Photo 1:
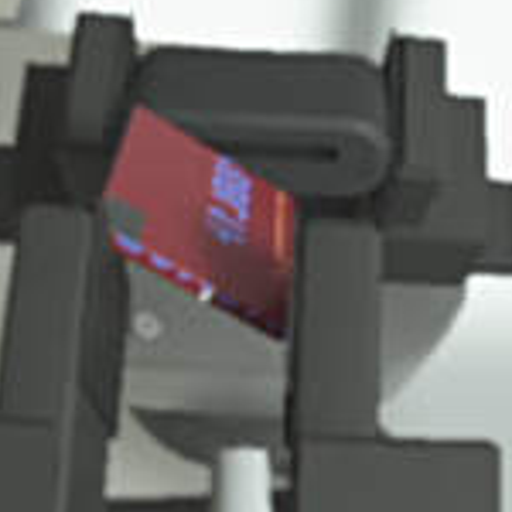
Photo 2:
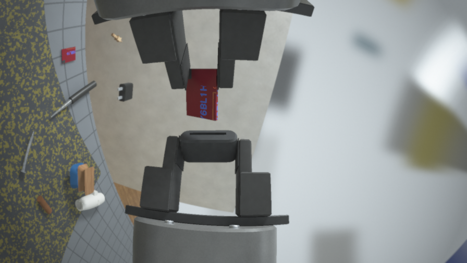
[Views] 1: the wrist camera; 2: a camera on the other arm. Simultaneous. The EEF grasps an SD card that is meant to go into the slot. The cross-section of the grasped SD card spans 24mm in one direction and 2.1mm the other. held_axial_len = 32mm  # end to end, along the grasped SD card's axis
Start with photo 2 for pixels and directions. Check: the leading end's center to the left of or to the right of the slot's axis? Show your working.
Leading end at x=201, y=117, slot at x=207, y=133
Gap along the axis ≈ 9.2 mm
Pushed straight in, it lands at x=202, y=129
Its miss has a component of 5.3 px to the left
Scale that way ≈ 1.48 px/mm
Offset = 5.3 / 1.48 = 3.6 mm
Answer: Left

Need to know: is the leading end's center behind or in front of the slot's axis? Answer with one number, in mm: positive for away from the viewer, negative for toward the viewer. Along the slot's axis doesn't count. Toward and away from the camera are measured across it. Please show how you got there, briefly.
Photo 2: leading end at x=201, y=117, slot at x=207, y=133
Photo 1: leading end at x=211, y=159, slot at x=248, y=150
Let g be the gap along the axis, d the offset away from photo 2's camera, and s the offset to the right in photo 2
s ≈ -3.6 mm
In photo 2 it looks 10.7 mm out along the axis: 0.83 g + 0.55 d + 0.01 s = 10.7
In photo 1 it looks 1.6 mm out along the axis: 0.6 g - 0.79 d - 0.14 s = 1.6
Solving: g = 9.2 mm, d = 5.6 mm
Answer: 5.6

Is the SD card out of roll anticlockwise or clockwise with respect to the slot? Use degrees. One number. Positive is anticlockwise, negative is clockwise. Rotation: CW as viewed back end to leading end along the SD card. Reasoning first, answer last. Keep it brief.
Across its leading end, its midline runs from x=187, y=115 to x=216, y=120
Matched to the slot, that would run from x=183, y=117 to x=219, y=117
So it's rolled about 32° clockwise
Answer: -32

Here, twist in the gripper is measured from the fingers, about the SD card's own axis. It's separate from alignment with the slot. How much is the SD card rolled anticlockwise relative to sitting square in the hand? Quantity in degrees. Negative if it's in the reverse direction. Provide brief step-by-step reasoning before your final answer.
Across its leading end, its midline runs from x=187, y=115 to x=216, y=120
Square in the fingers, that would run from x=183, y=117 to x=219, y=117
So it's rolled about 31° clockwise
Answer: -31

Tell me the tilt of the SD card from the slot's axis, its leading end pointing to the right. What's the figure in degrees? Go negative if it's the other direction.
-2

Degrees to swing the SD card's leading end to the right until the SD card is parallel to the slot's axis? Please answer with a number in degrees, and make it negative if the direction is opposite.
2

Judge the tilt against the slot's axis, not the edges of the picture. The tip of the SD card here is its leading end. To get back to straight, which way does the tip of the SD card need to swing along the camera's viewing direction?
Away from the camera

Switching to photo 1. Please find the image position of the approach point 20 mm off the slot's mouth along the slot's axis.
x=237, y=245

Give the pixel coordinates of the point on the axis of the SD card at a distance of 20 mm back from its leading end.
x=199, y=231

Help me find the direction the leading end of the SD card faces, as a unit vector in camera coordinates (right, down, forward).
[-0.08, -0.43, 0.90]

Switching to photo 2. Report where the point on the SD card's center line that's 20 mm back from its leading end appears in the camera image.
x=201, y=87

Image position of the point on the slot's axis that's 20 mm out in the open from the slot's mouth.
x=206, y=106

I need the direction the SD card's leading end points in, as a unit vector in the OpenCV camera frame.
[-0.04, 0.94, 0.35]

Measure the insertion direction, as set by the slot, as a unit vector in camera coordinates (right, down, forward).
[-0.03, 0.84, 0.55]

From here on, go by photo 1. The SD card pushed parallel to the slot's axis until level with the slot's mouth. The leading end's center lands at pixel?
x=218, y=118

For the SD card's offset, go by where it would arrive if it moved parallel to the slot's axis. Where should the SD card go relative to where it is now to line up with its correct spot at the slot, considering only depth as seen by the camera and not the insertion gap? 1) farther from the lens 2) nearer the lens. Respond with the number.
1

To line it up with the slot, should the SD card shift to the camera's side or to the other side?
the other side
